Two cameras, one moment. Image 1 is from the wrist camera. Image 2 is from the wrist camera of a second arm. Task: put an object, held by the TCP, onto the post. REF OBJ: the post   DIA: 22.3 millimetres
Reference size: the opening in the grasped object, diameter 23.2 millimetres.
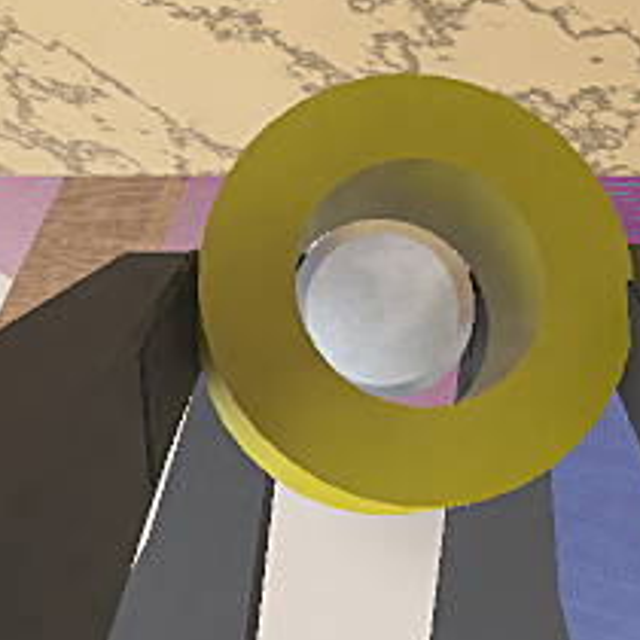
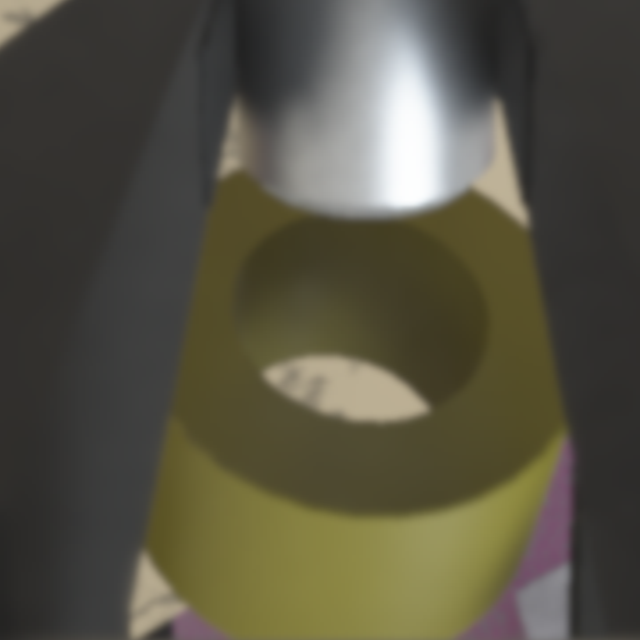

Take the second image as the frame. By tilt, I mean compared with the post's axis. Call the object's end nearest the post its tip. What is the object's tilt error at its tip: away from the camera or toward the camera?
The tip is off by 18.6° toward the camera.
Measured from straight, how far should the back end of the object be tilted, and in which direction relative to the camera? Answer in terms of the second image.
18.6°, toward the camera
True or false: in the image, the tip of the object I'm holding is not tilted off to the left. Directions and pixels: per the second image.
True
